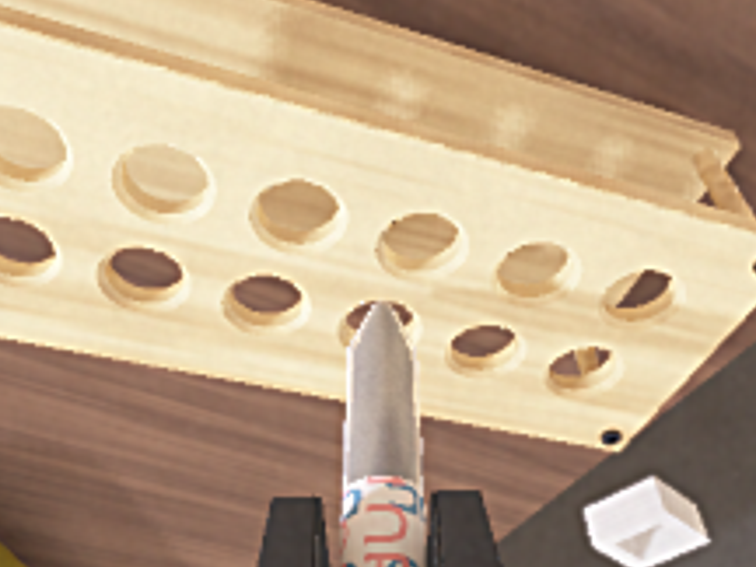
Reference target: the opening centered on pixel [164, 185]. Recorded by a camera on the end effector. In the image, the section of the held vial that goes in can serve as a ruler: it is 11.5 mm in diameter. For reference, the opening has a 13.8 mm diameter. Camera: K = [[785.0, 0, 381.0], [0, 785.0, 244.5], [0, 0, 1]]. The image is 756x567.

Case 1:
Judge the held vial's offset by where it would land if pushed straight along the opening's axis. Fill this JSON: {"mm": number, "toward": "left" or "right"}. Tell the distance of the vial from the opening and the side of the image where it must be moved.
{"mm": 38, "toward": "left"}
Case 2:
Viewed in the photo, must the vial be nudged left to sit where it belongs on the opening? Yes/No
Yes
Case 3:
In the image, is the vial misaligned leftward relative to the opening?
No
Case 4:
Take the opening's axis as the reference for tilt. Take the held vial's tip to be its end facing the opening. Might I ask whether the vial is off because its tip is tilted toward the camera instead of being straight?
Yes
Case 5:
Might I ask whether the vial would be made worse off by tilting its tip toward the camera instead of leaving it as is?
Yes
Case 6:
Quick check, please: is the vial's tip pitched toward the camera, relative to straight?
Yes
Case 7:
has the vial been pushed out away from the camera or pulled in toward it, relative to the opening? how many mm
pushed out away from the camera, 18 mm
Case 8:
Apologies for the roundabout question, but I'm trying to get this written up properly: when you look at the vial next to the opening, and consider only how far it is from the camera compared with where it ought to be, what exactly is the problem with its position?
It's too far from the camera
